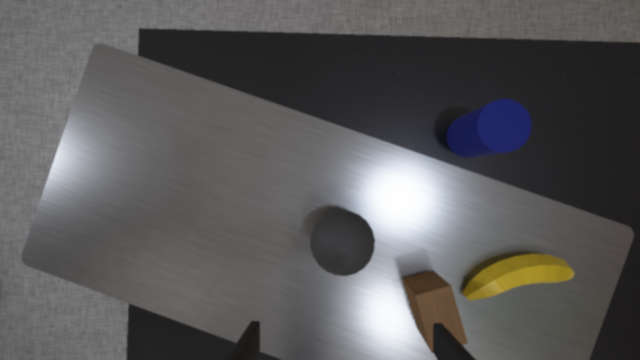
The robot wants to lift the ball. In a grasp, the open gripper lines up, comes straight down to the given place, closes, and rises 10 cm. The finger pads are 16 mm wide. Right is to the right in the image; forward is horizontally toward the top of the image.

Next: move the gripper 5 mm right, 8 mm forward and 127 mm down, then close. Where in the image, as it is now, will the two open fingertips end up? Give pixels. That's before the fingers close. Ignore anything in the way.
[295, 255] and [388, 256]

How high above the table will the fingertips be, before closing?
64 mm

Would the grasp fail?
Yes.

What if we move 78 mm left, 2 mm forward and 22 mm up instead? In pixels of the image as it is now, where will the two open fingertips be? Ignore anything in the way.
[72, 356] and [271, 359]

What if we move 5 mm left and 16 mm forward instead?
[250, 304] and [423, 305]

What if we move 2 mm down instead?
[260, 334] and [431, 336]

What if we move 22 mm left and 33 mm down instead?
[236, 307] and [377, 309]
